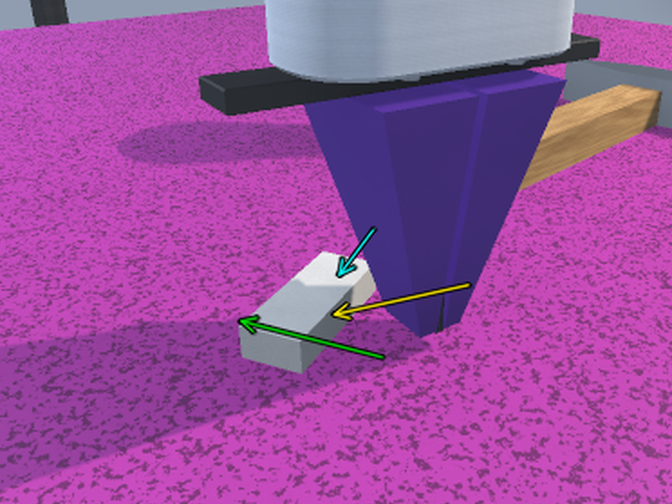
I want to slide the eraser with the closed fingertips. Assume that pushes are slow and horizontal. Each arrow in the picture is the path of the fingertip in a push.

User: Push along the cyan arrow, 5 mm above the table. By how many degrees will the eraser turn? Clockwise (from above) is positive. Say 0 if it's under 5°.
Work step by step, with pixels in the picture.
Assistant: The push goes from (373, 229) to (339, 274).
In the picture, it goes mostly down.
The center of mass is at (313, 306).
The push's line passes through the center of mass.
Pushing down, through the center of mass, slides it with almost no turn.
Answer: 0
